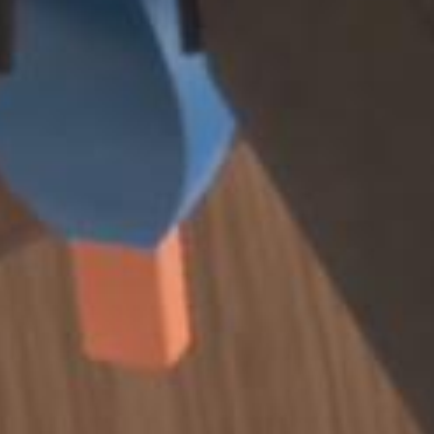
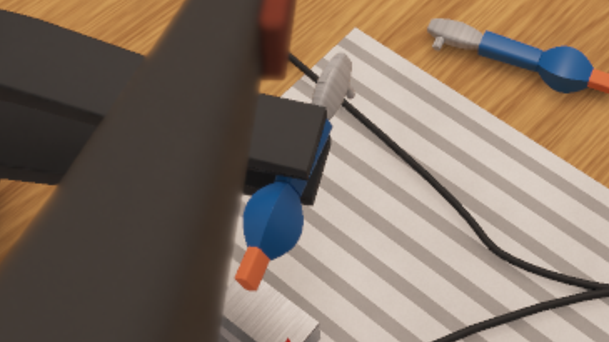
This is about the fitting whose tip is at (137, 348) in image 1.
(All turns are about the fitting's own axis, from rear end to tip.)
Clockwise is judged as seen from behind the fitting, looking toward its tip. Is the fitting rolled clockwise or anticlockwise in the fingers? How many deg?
clockwise, 25°
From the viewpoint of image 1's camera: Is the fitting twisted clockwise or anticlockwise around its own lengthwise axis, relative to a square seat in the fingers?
clockwise
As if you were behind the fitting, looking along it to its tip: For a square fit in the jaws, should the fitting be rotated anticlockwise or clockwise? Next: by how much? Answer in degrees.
anticlockwise, 25°
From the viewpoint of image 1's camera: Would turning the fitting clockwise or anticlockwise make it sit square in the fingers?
anticlockwise
